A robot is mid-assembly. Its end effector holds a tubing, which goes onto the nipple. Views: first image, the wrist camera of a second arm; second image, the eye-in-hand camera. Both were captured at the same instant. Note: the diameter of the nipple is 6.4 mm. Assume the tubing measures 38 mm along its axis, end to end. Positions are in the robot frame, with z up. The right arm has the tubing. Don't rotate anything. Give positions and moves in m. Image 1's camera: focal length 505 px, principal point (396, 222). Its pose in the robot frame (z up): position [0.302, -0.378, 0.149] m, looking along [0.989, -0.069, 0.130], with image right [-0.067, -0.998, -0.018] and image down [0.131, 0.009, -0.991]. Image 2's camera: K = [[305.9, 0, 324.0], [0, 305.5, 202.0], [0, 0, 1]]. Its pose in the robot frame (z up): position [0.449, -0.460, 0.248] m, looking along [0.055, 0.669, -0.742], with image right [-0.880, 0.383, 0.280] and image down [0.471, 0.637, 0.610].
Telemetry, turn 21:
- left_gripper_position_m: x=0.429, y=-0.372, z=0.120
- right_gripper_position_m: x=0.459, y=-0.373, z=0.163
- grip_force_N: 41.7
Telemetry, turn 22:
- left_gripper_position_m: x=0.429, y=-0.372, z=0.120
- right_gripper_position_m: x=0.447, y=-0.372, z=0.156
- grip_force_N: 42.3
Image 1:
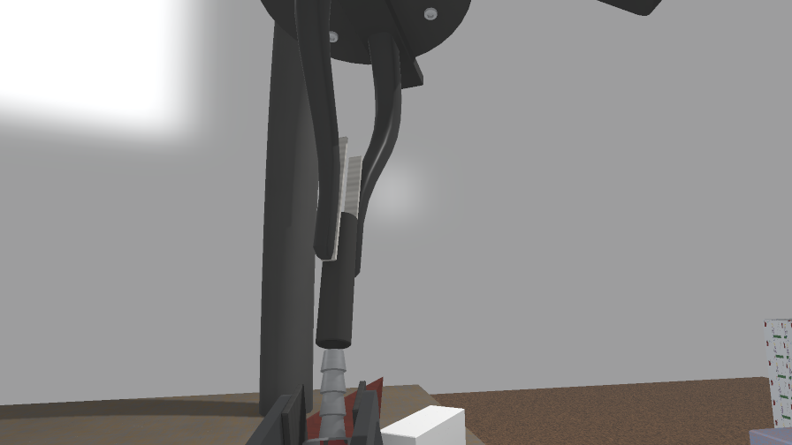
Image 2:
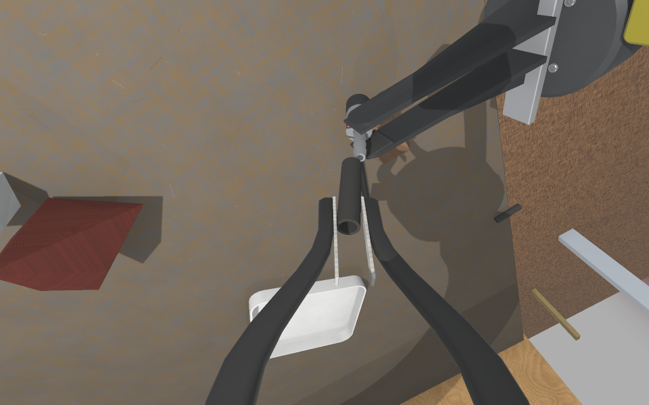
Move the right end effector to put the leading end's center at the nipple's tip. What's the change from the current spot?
x=-0.005, y=0.000, z=-0.001
